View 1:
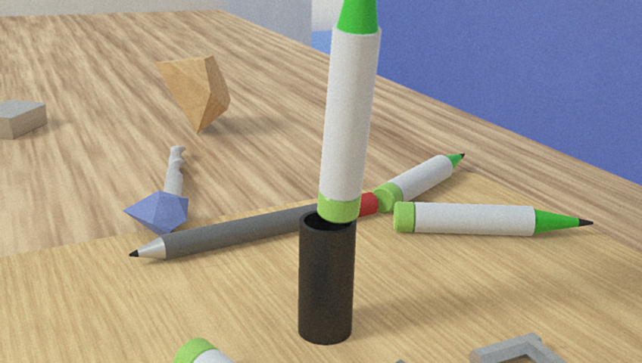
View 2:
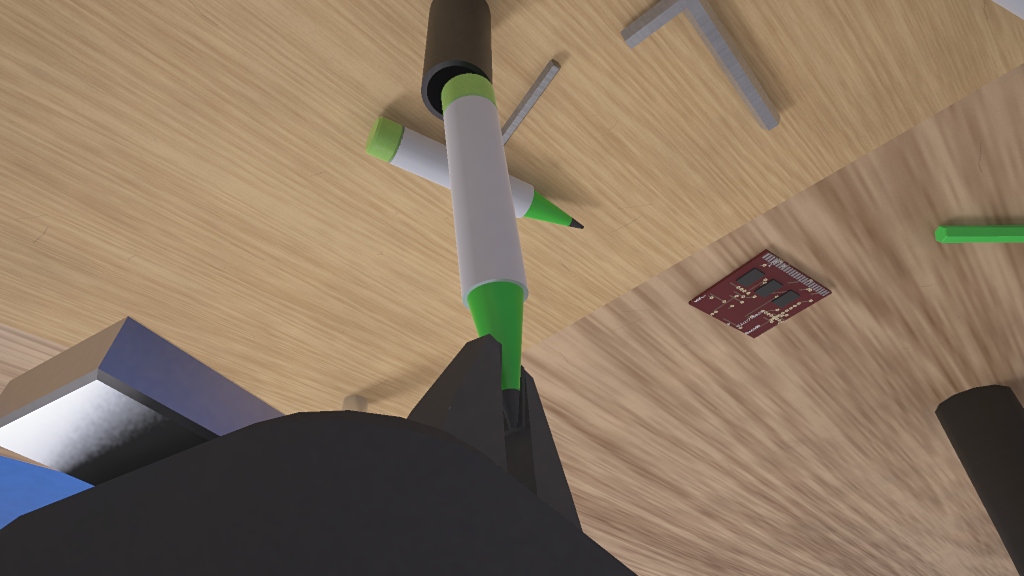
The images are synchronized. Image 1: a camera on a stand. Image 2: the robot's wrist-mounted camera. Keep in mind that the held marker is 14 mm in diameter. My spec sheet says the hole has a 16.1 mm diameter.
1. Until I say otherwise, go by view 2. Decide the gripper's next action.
Swing the held marker's tail end 6° to the left and 7° nearer to the camera, pivoting on its leading end. Shift the held marker 2.8 mm to the left and 1.8 mm further from the camera. Then push it straight in.
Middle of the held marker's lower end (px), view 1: (337, 213)
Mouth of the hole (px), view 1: (327, 220)
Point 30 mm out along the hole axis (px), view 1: (330, 134)
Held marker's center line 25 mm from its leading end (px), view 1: (344, 146)
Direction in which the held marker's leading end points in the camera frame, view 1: [-0.08, 0.86, 0.50]
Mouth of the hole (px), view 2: (457, 93)
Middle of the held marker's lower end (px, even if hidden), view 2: (467, 93)
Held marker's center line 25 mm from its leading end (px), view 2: (477, 162)
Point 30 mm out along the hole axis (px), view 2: (454, 164)
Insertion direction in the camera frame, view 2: [-0.04, -0.76, 0.64]
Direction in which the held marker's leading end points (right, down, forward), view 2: [-0.13, -0.84, 0.53]
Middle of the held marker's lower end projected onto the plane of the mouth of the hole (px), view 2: (467, 87)
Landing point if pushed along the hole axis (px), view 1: (337, 220)
